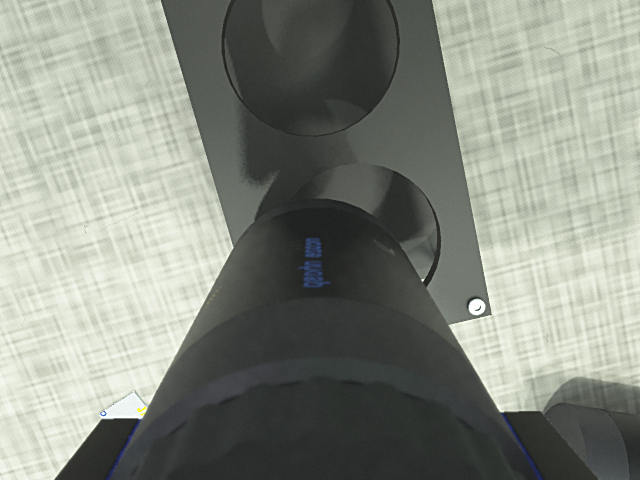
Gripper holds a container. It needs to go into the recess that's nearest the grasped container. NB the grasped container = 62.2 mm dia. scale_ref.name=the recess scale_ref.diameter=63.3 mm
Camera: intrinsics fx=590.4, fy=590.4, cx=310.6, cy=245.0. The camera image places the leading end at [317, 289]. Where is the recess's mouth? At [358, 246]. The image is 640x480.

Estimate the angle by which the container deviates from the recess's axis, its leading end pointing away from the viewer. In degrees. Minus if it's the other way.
0
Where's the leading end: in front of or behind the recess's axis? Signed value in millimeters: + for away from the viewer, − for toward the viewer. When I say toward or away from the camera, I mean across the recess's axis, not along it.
4.1
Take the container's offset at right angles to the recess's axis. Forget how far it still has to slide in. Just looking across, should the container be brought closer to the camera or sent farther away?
closer
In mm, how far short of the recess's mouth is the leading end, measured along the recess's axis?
Can't tell exactly when looking along the axis: probably 21 to 45 mm. A look from the side would settle it.
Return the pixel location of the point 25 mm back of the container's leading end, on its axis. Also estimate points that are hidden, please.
[317, 316]
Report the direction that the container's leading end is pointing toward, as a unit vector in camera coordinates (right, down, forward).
[0.00, -0.24, 0.97]
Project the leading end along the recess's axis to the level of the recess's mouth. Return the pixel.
[316, 262]
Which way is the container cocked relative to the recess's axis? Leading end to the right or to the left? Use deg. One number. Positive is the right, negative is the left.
0
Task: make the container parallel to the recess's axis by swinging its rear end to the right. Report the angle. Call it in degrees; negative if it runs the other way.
0
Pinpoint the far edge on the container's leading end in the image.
[330, 368]
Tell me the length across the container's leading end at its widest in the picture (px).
174
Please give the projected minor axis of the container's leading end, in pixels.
165
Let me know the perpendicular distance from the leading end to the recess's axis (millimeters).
17.4
